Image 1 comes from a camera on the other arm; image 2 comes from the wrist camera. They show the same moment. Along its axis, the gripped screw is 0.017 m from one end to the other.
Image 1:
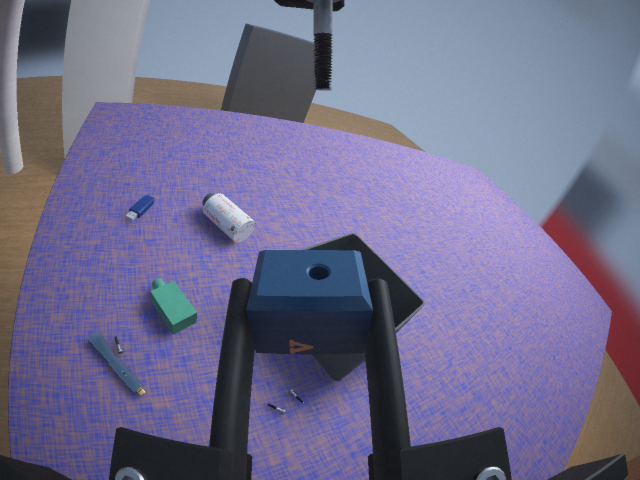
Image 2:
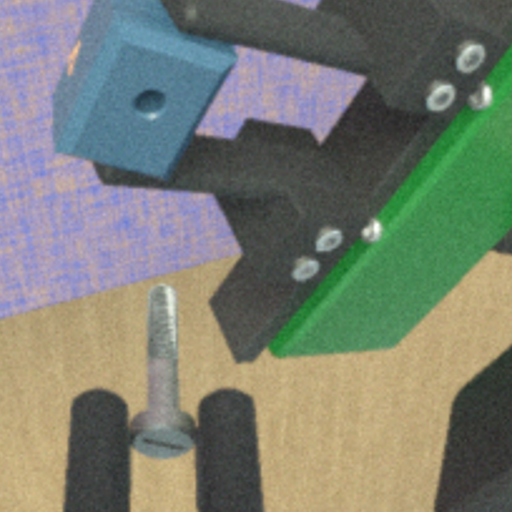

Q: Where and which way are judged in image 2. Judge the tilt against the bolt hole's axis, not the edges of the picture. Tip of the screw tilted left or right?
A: Right

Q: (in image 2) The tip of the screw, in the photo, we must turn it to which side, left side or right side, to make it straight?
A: left

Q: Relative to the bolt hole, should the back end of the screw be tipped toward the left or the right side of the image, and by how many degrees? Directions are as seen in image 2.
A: Toward the right side, 7 degrees

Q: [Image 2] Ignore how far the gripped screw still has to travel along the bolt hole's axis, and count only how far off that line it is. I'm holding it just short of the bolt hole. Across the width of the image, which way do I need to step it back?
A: To the right.

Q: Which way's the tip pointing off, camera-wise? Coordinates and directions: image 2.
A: Away from the camera.

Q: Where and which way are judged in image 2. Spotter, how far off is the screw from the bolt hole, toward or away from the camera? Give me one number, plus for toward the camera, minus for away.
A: +1.6 mm

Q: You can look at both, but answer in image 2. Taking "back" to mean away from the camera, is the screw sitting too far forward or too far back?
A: too far forward
